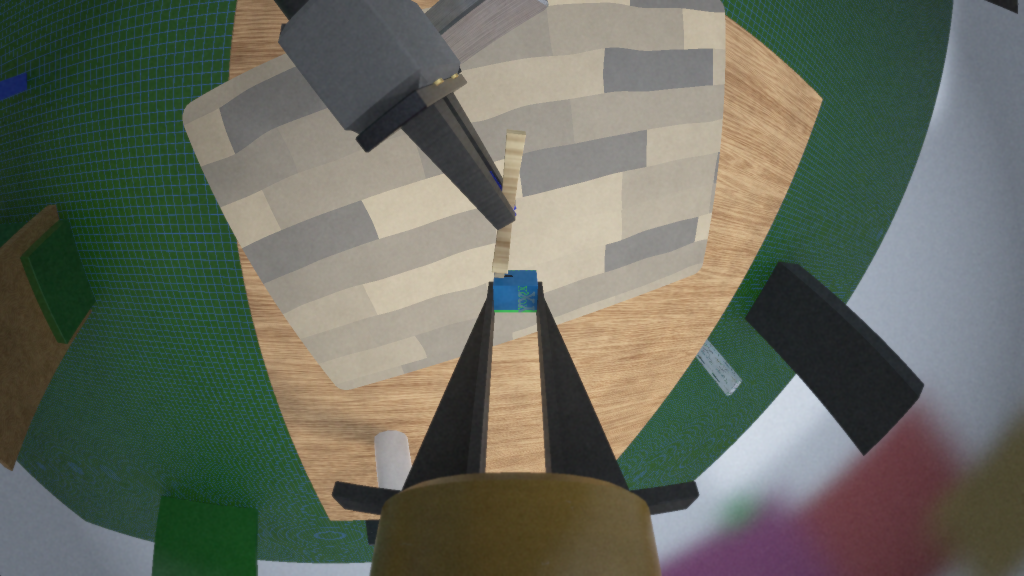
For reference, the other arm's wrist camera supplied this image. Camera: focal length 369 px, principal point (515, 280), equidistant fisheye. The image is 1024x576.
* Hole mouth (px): (507, 276)
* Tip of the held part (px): (499, 277)
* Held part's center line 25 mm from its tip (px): (504, 230)
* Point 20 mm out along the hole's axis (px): (507, 239)
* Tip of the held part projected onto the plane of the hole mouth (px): (499, 277)
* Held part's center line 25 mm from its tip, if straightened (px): (497, 229)
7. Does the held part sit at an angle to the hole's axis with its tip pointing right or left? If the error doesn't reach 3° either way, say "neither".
Left
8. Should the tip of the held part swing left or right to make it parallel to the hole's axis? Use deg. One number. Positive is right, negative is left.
+7
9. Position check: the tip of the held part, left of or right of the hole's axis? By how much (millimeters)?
4 mm left
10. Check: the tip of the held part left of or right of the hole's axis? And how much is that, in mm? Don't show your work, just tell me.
4 mm left
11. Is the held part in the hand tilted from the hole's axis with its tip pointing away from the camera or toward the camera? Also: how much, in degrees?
1° away
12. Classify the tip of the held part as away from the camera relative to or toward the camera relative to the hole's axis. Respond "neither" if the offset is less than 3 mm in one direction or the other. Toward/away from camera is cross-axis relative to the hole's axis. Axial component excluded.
neither
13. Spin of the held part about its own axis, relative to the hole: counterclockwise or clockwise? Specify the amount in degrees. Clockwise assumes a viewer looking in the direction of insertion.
Hard to tell from this view: somewhere between 7° clockwise and 35° counterclockwise. I'd look again from closer, or from another side.
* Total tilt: 7°
